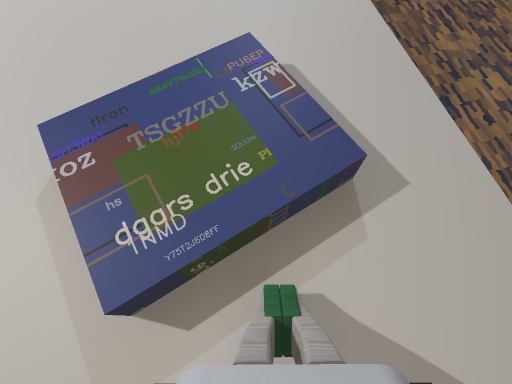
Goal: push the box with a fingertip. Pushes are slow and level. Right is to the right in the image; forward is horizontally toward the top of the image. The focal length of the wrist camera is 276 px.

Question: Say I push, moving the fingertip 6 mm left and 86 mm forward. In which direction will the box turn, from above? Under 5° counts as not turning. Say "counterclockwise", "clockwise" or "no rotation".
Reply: counterclockwise

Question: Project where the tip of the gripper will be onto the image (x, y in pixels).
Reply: (267, 181)

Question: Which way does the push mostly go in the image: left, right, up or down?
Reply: up

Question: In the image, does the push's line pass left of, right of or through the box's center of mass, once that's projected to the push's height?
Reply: Right of it

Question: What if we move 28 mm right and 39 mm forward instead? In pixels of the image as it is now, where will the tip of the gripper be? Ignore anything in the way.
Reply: (318, 241)
